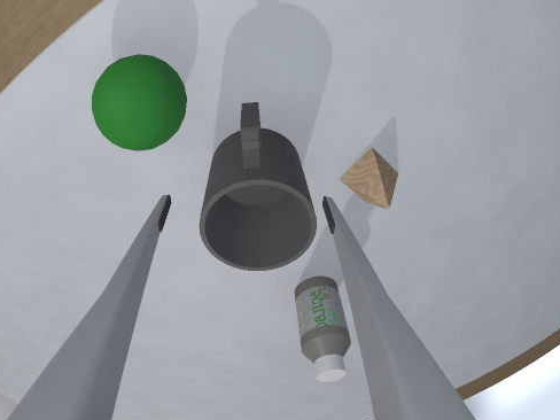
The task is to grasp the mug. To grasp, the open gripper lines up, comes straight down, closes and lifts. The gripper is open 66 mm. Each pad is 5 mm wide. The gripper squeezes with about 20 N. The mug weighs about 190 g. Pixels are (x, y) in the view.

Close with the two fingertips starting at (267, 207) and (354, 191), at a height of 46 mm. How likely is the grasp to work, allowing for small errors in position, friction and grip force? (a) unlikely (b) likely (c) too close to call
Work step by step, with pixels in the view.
Way in: clear.
The fingers overlap it by 35 mm from their tips.
Width at the pads: 3 mm
Once gripped, the pads press on it head-on.
Weight: about 190 g
Center of mass: (256, 184), 37 mm horizontally from the middle of where it's gripped
The pads can hold that.
Answer: b
